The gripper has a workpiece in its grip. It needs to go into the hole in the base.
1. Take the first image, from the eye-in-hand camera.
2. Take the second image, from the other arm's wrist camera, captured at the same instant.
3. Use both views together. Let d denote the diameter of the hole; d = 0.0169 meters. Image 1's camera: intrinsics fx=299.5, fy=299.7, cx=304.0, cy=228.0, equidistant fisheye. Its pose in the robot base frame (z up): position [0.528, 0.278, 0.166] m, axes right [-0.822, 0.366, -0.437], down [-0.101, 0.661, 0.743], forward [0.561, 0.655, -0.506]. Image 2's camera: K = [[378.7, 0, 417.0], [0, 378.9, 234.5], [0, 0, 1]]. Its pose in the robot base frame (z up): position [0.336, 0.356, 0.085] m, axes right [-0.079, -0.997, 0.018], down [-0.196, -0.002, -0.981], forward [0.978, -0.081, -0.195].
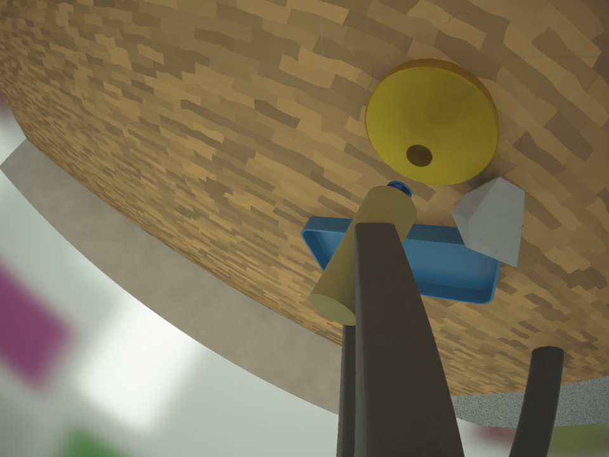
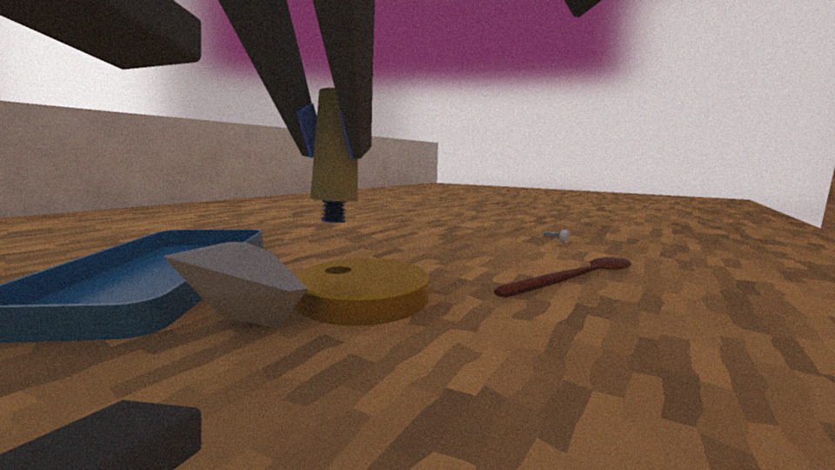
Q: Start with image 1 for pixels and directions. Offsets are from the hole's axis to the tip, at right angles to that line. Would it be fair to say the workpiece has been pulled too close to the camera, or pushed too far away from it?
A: pushed
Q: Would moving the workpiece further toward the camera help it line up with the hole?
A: Yes
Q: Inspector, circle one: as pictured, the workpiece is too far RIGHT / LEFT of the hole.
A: Left
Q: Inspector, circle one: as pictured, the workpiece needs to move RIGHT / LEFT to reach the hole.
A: Right
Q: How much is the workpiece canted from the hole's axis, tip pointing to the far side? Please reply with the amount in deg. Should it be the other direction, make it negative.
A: 1
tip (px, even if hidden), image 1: (399, 191)
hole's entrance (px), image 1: (419, 156)
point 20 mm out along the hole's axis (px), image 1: (413, 176)
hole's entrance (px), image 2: (338, 270)
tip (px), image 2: (333, 221)
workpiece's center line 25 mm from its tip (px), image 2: (335, 182)
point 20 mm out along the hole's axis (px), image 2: (337, 239)
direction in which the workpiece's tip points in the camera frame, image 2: [-0.07, 0.99, 0.11]
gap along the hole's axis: 30.0 mm
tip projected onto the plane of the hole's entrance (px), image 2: (334, 267)
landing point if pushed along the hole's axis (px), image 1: (409, 159)
